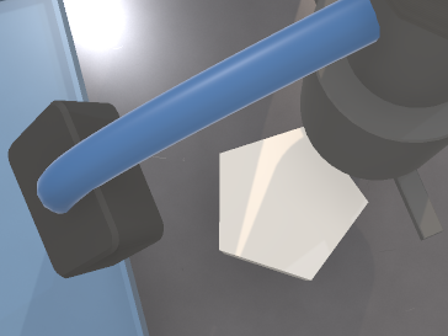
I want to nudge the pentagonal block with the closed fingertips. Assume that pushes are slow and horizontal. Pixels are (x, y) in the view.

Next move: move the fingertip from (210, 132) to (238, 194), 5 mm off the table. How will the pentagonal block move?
It slides, and turns counterclockwise by about 25° (seen from above).
